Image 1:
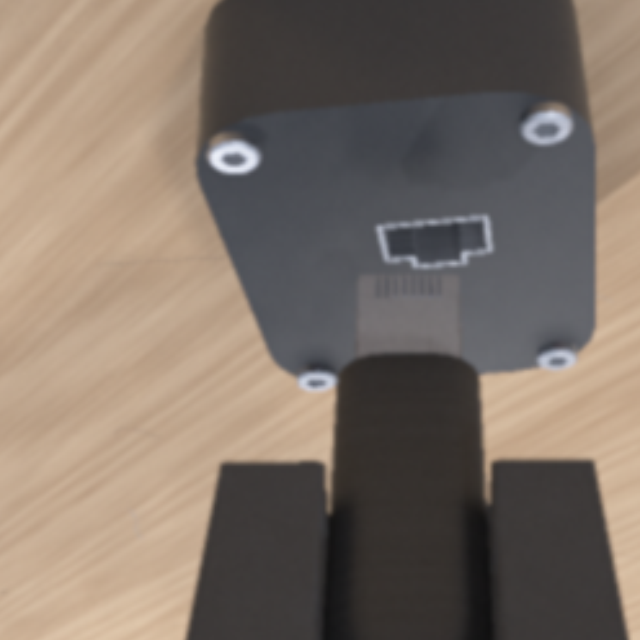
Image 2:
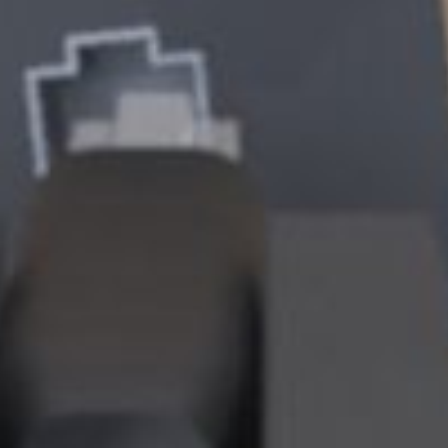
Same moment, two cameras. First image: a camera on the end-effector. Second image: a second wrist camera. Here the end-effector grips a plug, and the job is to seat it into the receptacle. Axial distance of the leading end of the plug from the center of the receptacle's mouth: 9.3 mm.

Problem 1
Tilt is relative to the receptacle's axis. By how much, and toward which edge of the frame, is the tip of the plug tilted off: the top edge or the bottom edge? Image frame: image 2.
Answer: 16° toward the top edge
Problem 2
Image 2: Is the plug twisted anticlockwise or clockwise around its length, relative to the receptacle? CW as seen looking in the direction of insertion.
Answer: clockwise
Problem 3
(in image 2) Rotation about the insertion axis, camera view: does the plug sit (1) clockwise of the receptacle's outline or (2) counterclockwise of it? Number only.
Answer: 1
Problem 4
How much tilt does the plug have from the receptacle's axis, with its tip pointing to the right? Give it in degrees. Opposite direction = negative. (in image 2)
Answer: -2
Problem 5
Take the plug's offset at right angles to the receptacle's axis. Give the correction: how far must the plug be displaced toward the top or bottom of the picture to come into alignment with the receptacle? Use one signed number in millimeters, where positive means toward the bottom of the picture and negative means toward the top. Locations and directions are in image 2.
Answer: -3.1 mm
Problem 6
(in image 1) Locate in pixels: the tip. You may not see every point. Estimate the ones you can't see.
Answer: x=408, y=293
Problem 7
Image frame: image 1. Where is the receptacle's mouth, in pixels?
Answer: x=435, y=239
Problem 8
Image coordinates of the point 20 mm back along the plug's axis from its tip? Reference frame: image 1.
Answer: x=408, y=427
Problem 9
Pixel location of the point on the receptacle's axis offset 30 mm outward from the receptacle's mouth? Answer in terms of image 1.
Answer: x=448, y=471
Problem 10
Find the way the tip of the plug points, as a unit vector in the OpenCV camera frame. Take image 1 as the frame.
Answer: [-0.03, -0.61, 0.79]
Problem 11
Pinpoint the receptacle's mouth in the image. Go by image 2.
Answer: x=119, y=116
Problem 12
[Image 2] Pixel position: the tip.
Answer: x=157, y=162
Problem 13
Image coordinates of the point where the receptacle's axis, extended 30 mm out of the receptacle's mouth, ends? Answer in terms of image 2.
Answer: x=74, y=132
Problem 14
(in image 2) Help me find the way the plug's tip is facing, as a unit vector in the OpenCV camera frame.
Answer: [0.00, -0.37, 0.93]
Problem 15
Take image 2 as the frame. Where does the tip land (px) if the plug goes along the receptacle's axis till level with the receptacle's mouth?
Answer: x=167, y=156
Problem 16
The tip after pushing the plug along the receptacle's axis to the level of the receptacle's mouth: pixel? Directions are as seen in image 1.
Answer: x=406, y=226
